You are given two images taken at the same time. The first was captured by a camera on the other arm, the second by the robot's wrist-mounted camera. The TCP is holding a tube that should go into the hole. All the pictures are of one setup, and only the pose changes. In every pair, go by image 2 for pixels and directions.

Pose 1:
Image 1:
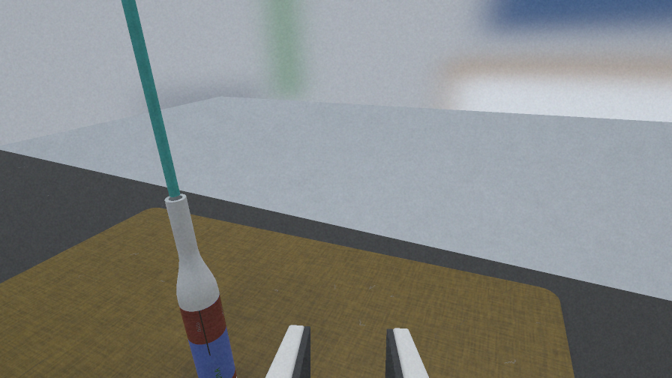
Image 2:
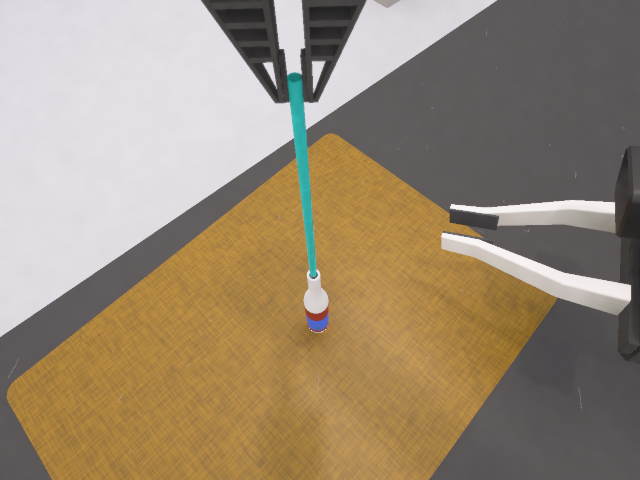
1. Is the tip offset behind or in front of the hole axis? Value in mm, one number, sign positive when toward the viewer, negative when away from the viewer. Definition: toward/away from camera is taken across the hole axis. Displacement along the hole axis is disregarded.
0.0

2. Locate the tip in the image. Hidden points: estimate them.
[313, 273]

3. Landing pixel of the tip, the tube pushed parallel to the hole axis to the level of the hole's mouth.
[313, 274]

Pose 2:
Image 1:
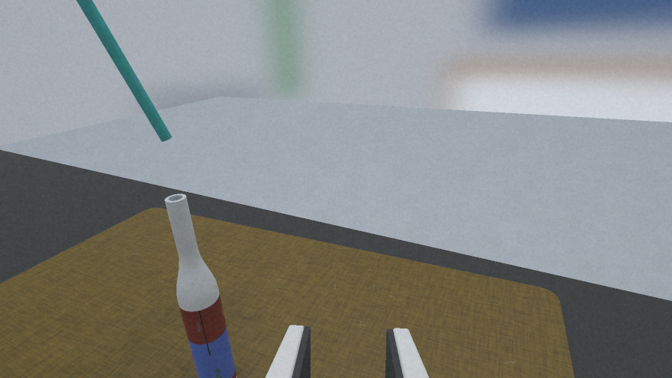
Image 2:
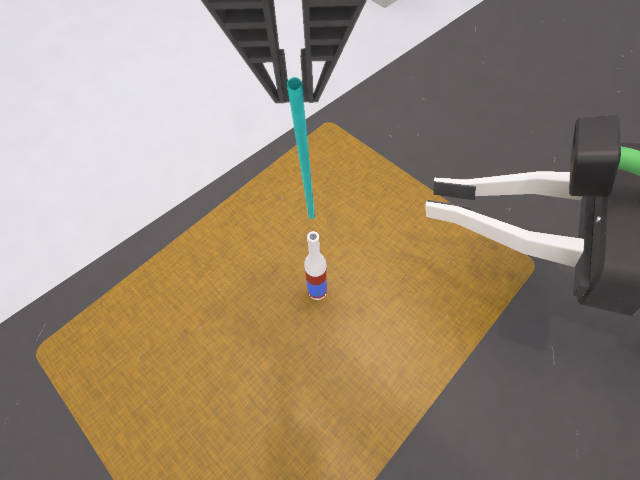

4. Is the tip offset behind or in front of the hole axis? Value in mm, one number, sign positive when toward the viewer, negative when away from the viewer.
-2.2

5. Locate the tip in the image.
[311, 215]

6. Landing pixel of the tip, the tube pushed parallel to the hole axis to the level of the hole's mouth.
[313, 234]

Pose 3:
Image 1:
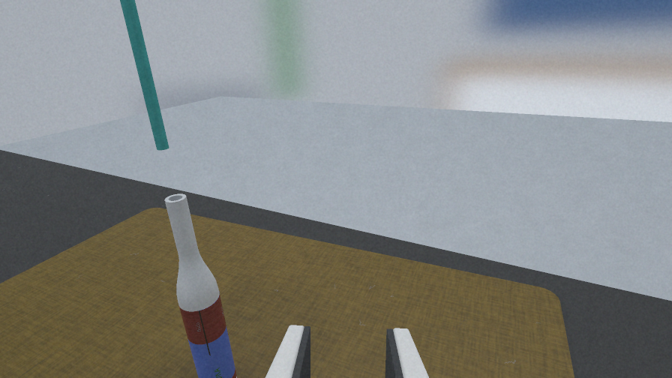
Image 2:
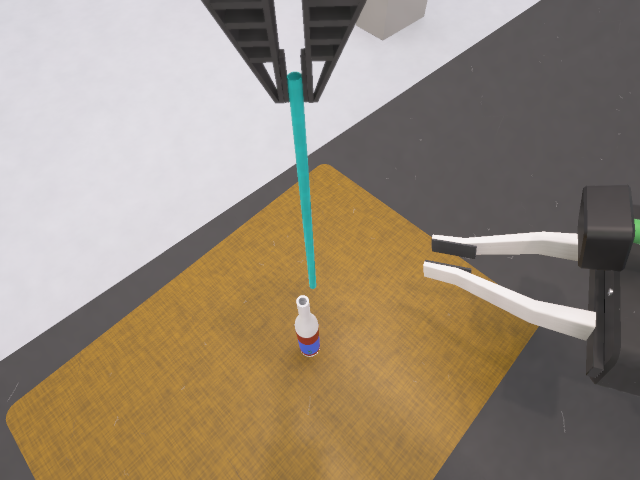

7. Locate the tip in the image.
[312, 285]

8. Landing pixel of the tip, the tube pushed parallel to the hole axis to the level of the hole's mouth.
[314, 300]

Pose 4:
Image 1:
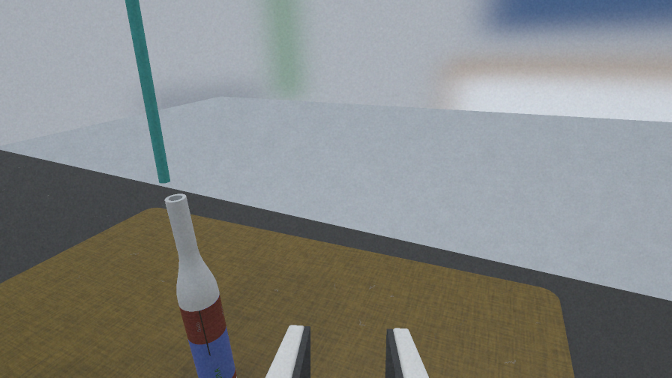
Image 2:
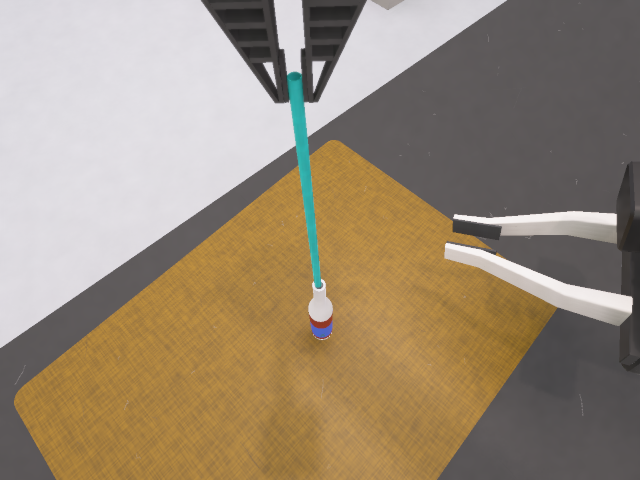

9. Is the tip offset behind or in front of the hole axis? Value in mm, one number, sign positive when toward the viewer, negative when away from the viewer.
3.0

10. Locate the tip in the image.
[317, 284]

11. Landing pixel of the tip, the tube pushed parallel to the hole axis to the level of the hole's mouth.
[318, 288]

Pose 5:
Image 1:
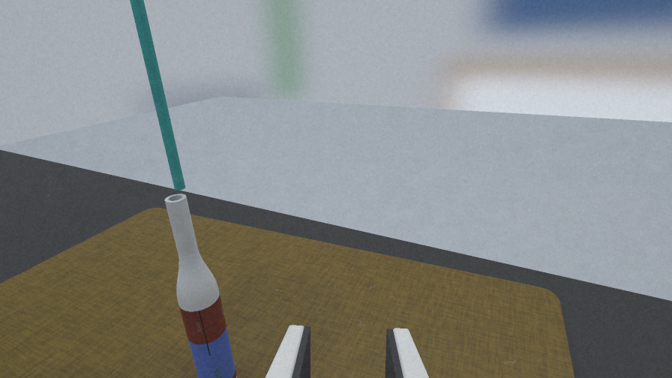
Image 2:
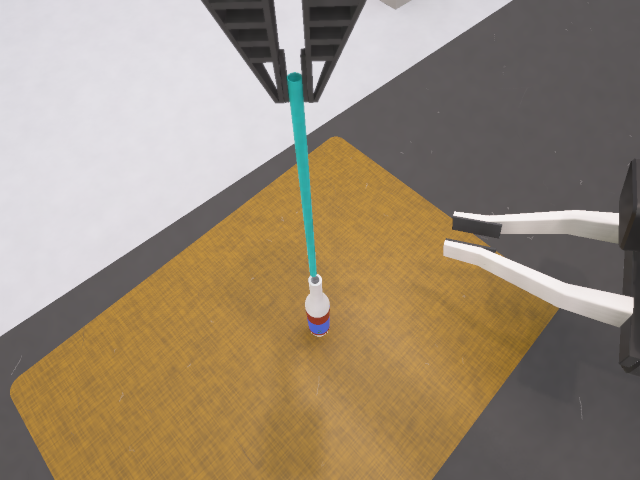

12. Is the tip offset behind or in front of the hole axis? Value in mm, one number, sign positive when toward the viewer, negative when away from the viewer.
-3.1

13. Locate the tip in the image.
[313, 273]

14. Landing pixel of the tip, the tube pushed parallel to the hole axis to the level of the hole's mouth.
[313, 276]
